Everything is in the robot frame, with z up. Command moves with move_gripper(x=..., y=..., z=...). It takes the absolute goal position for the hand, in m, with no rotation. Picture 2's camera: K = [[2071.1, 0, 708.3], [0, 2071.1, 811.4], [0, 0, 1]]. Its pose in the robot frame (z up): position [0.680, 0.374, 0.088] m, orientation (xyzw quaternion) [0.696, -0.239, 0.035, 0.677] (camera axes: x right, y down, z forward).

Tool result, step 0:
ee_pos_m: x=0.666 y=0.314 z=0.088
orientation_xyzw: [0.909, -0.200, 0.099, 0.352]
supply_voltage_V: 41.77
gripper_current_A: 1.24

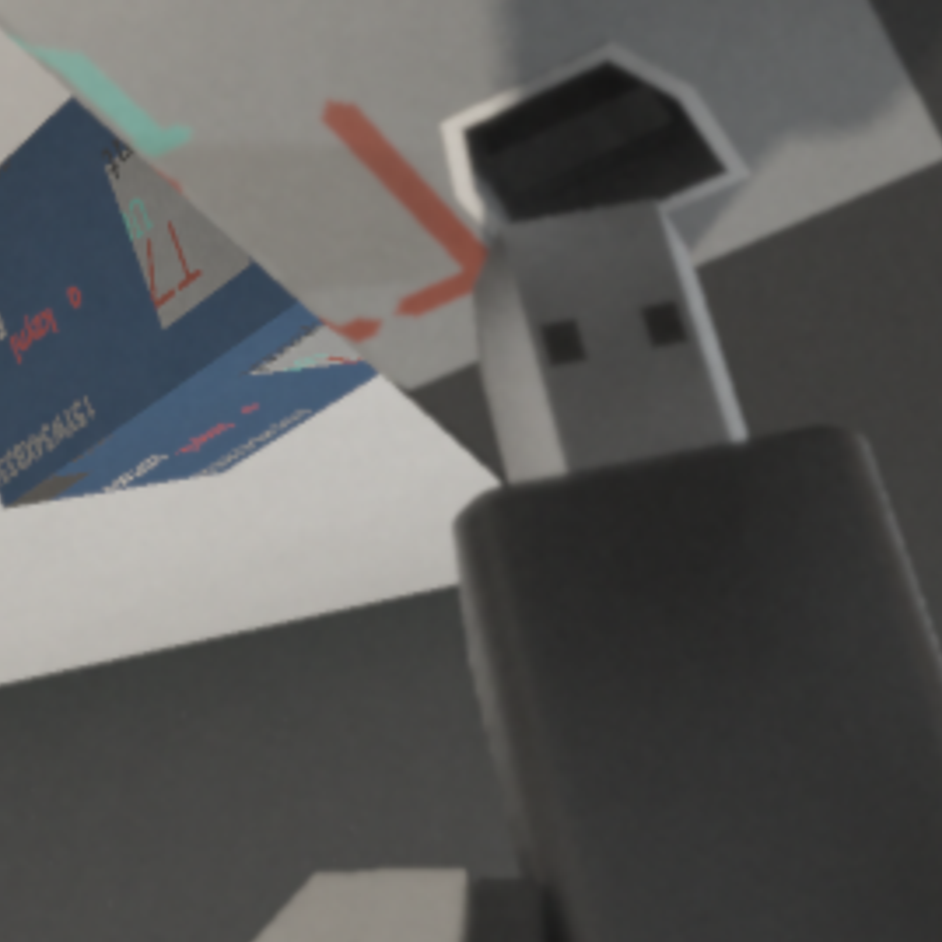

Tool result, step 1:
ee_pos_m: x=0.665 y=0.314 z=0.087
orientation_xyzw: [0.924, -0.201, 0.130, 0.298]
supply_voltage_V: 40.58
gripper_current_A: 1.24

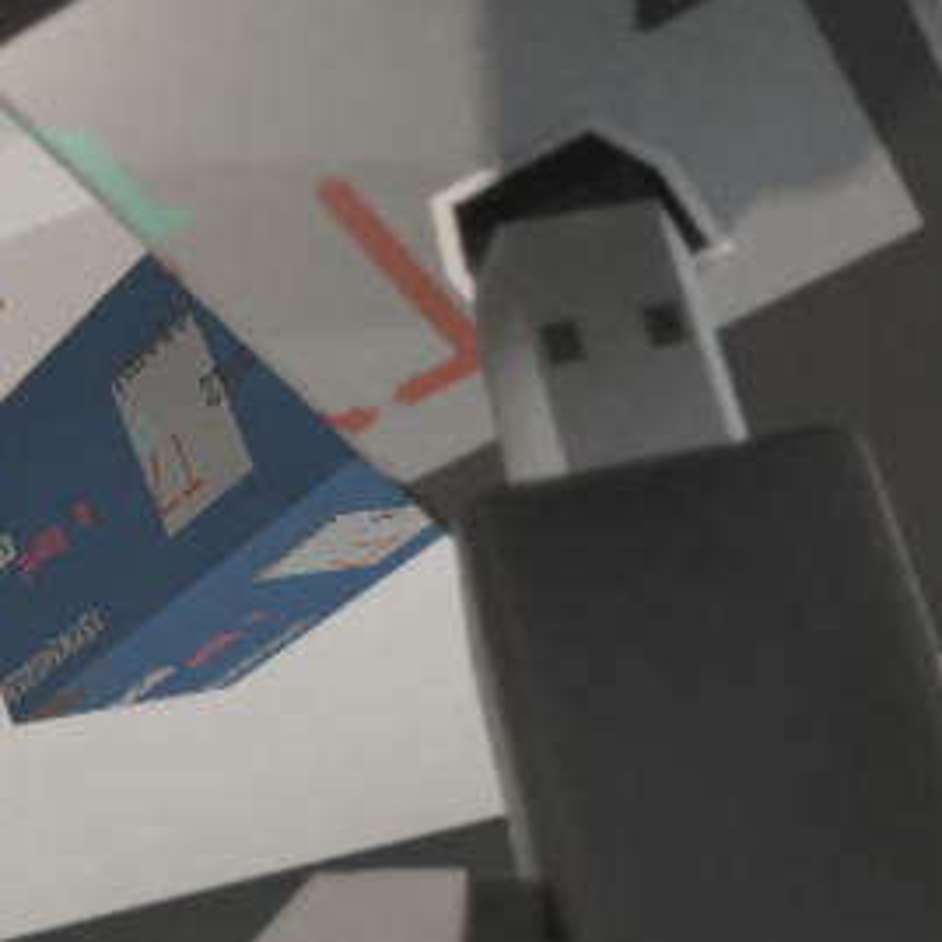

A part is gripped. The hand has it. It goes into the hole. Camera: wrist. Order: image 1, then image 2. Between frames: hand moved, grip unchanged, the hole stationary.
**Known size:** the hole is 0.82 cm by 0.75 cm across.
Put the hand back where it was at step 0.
move_gripper(x=0.666, y=0.314, z=0.088)
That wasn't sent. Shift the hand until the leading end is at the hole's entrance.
move_gripper(x=0.665, y=0.314, z=0.085)
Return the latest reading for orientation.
[0.924, -0.201, 0.130, 0.298]
